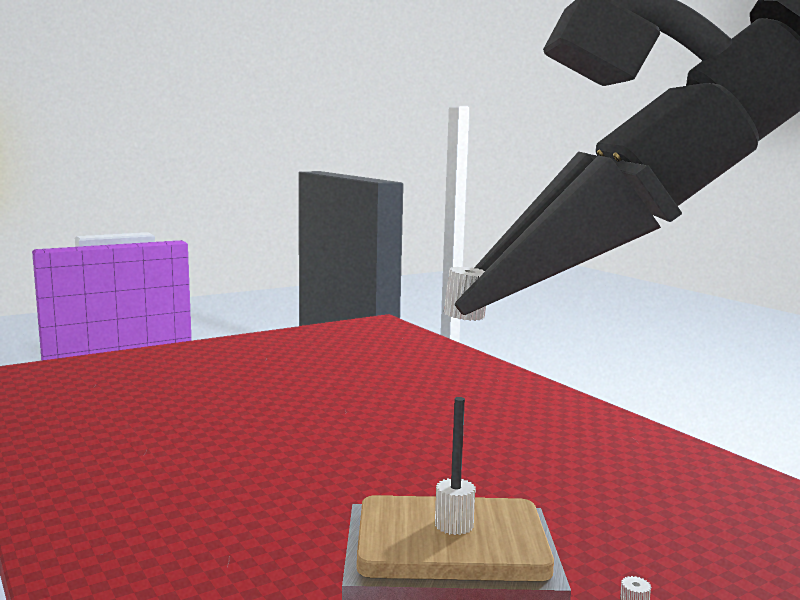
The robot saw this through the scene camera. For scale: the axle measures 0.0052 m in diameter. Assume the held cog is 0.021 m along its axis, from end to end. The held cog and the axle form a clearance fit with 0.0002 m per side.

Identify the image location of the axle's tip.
(459, 398)

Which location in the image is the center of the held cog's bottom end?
(464, 314)

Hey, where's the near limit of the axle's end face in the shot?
(459, 400)

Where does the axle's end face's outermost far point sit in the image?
(459, 396)

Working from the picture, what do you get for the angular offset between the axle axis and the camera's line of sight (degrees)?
70°

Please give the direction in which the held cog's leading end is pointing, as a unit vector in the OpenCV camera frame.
[-0.12, 0.96, 0.25]

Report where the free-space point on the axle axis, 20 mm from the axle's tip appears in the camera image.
(461, 360)

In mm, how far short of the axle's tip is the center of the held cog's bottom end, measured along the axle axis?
43 mm

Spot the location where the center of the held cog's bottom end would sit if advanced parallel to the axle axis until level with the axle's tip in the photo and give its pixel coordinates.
(460, 399)

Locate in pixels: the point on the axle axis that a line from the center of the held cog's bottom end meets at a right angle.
(463, 313)

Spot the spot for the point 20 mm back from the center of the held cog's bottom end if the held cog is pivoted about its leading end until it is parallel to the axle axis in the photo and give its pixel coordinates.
(465, 273)

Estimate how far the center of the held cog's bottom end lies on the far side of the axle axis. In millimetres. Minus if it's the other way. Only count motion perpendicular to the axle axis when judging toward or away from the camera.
-2

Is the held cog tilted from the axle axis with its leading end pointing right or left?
left
